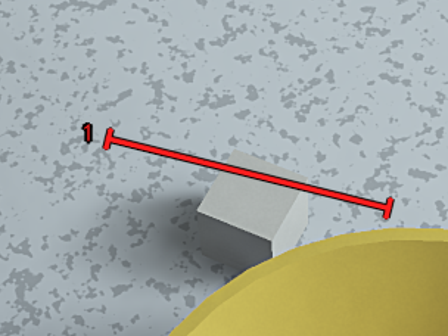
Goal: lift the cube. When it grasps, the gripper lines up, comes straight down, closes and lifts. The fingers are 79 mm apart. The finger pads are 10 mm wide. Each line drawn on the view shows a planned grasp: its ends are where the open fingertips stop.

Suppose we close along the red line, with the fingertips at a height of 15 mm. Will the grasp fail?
No
